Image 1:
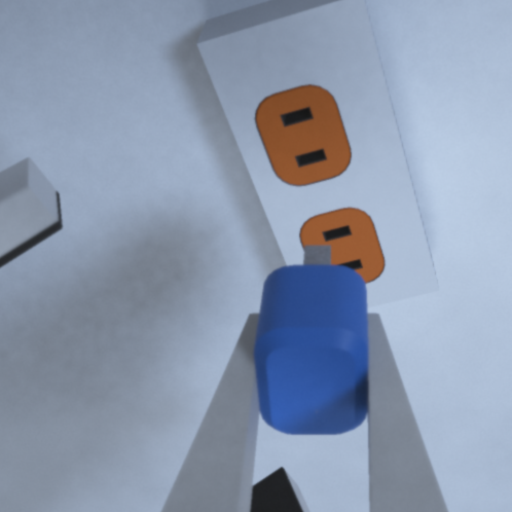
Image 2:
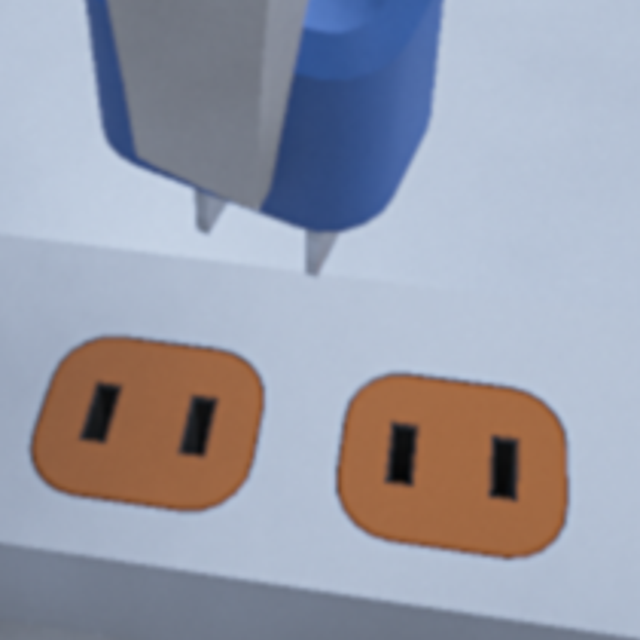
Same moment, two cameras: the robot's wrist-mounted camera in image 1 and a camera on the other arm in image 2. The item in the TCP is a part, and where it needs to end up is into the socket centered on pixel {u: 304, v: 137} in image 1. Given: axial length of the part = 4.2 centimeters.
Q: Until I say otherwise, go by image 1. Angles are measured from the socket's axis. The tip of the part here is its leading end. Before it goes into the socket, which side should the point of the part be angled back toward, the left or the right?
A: It should be angled back toward the left.
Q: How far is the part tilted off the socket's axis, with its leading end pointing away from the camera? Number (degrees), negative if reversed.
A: -2
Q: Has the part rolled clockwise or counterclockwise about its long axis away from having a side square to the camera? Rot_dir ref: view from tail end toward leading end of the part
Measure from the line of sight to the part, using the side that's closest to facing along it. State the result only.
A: Counterclockwise
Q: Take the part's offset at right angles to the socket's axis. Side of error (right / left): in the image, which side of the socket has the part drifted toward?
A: Right
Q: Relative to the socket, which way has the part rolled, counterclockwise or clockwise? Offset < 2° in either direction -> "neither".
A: Clockwise
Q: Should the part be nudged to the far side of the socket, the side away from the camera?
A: No
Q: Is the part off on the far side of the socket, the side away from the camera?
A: Yes
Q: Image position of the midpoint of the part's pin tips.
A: [318, 268]
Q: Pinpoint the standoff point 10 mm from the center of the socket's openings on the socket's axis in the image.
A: [303, 154]
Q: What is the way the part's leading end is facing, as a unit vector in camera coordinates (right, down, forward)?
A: [0.00, -0.62, 0.78]
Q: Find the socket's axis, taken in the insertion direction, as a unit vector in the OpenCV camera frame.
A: [-0.04, -0.60, 0.80]
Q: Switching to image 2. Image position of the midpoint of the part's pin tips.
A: [268, 233]
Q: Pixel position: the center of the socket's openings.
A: [149, 418]
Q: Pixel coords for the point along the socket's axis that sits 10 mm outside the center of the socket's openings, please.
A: [143, 372]
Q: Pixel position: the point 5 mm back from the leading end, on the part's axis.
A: [268, 204]
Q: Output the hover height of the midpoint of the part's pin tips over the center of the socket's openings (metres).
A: 0.0404 m
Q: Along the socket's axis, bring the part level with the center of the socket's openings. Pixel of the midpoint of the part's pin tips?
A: [273, 442]
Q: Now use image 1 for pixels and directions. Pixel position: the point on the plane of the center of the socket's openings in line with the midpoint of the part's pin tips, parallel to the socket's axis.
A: [318, 188]
